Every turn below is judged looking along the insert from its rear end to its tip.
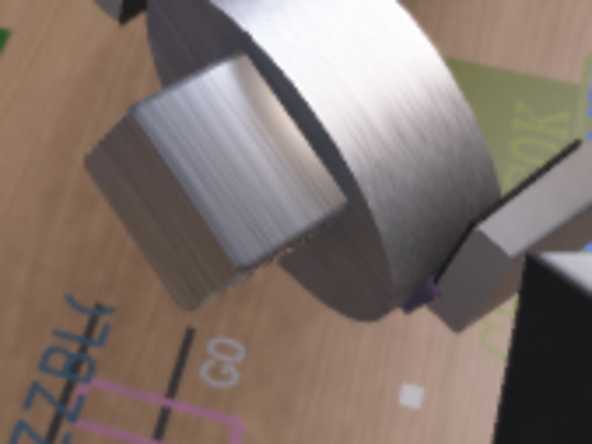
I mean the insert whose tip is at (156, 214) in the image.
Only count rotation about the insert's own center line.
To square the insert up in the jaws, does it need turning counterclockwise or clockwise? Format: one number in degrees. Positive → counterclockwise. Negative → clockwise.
-17
